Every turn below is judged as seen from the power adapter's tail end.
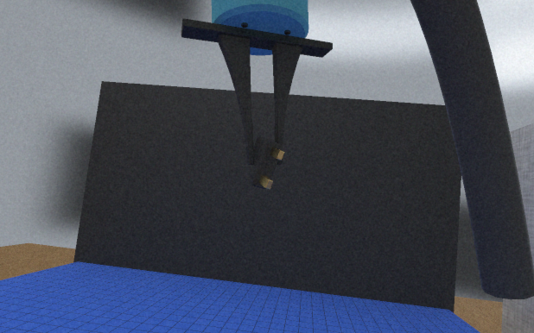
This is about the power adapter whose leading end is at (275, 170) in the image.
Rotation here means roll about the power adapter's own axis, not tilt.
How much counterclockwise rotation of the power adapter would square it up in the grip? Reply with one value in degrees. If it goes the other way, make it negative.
-19
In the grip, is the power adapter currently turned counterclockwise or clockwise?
counterclockwise
